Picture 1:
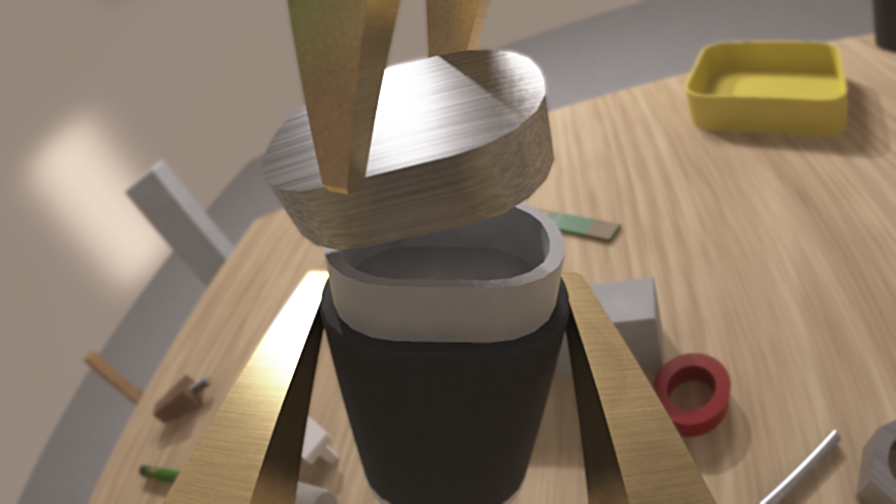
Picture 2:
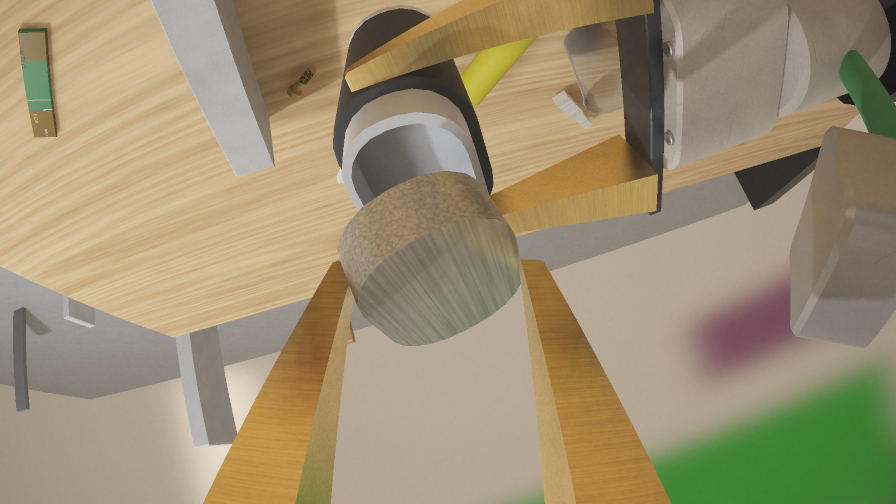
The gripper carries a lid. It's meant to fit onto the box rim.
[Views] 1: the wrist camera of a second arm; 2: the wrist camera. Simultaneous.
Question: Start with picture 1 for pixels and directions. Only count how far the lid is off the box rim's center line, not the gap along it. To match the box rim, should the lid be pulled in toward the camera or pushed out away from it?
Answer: Pulled in

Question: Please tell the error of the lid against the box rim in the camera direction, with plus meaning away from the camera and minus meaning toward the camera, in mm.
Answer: +2.1 mm

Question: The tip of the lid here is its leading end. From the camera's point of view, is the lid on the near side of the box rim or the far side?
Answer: The far side.

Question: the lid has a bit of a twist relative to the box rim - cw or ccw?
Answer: ccw

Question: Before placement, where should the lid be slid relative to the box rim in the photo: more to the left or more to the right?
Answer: It should be slid more to the right.

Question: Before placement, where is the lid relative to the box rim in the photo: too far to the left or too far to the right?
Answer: It's too far to the left.

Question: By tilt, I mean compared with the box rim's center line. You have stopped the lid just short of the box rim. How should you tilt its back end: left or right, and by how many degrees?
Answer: Right, 15°

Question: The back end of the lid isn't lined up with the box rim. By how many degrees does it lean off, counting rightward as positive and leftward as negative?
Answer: -15°

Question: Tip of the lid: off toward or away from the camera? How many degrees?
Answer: Away, 13°

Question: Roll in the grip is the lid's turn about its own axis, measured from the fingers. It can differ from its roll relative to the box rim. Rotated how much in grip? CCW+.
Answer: +15°

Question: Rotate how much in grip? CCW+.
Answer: -15°

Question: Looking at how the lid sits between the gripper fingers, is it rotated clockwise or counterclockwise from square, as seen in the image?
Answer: Counterclockwise
